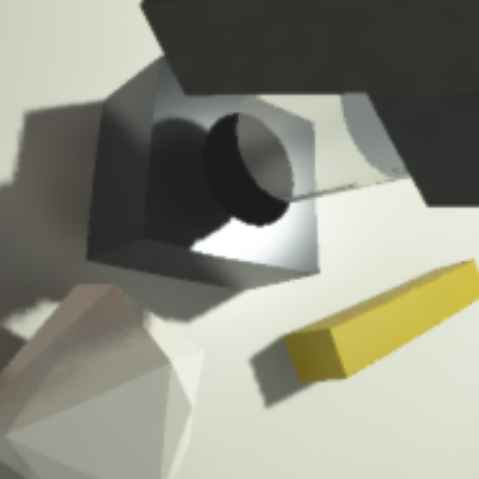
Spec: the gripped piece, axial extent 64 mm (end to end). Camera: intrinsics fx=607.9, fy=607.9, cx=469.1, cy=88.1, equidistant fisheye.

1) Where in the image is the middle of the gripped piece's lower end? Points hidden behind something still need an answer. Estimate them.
[285, 140]
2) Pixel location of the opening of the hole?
[250, 169]
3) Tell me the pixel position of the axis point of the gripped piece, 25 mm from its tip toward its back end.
[366, 114]
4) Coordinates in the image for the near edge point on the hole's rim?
[209, 188]
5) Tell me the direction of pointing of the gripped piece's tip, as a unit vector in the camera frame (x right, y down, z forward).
[-0.83, 0.25, 0.50]
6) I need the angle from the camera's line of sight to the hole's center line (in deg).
43°
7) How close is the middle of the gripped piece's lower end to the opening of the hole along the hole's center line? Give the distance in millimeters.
18 mm
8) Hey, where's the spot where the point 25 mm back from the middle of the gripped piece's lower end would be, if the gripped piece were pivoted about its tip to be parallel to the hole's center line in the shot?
[368, 102]
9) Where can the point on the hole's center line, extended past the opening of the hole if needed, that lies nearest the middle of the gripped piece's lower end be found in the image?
[298, 148]
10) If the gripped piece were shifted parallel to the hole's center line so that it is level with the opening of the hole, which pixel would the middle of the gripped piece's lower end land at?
[237, 161]
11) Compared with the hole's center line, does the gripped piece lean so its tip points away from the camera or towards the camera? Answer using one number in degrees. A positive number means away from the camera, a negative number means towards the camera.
5
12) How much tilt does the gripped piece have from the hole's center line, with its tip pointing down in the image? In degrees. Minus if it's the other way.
-5
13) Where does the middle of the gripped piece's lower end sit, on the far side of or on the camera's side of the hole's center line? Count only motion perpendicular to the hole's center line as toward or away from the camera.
Camera's side
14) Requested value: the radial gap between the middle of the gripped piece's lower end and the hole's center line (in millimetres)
4 mm
